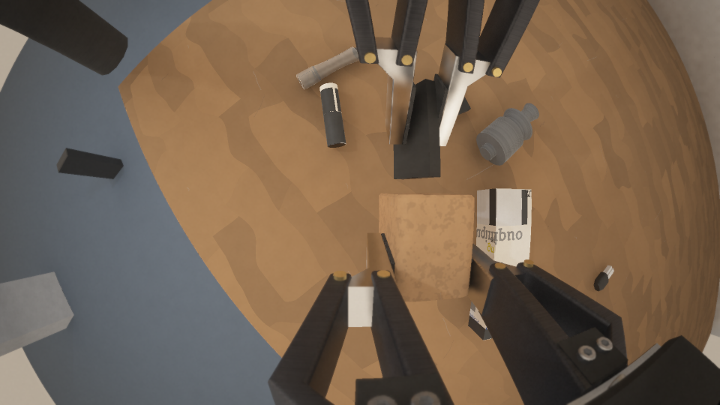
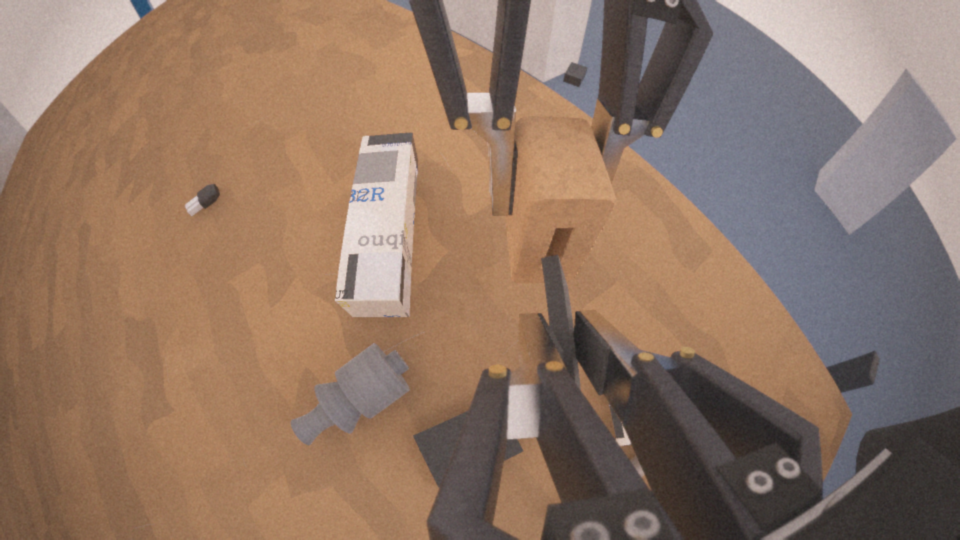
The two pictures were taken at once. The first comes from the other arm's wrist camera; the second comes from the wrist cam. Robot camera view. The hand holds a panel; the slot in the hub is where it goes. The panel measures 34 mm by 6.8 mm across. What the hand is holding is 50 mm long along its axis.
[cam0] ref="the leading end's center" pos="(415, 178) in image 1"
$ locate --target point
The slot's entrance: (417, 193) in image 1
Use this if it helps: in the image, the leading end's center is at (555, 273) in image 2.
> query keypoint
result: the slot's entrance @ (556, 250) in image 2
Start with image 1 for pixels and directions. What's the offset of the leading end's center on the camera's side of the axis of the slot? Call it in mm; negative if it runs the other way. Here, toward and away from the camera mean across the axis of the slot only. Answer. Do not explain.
-5.1
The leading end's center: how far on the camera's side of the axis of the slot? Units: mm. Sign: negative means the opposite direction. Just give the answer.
-5.1
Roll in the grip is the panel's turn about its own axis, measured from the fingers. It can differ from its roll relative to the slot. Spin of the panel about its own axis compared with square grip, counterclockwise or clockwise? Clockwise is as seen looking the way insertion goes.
Counterclockwise
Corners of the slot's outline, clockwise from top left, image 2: (556, 228), (574, 228), (555, 269), (540, 269)
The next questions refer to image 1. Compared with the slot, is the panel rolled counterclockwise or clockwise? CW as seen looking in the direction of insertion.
Counterclockwise
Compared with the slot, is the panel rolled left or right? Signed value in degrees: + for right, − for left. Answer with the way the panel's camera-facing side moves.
20.4
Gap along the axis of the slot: 8.2 mm
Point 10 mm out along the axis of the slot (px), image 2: (559, 272)
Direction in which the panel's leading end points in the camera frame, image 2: [-0.02, -0.89, 0.46]
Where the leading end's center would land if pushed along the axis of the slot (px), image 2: (553, 256)
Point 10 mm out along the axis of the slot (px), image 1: (417, 174)
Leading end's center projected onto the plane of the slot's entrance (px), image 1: (415, 193)
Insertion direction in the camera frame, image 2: [-0.02, -0.89, 0.46]
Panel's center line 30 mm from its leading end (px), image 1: (414, 123)
